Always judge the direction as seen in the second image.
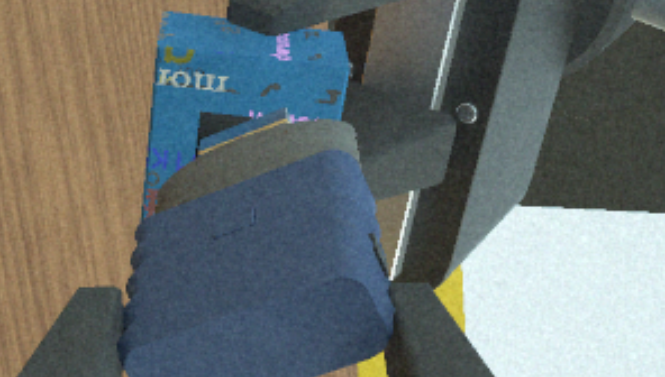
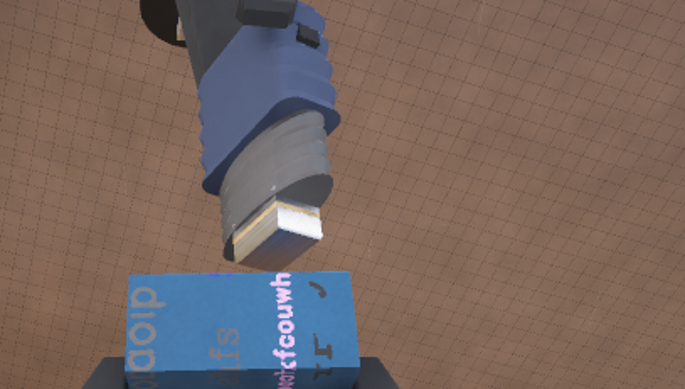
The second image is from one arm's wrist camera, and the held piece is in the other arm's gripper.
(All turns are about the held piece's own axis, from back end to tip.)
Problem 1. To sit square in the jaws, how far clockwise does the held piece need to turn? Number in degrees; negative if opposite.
-23
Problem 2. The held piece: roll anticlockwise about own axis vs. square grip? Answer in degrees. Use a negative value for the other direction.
-23
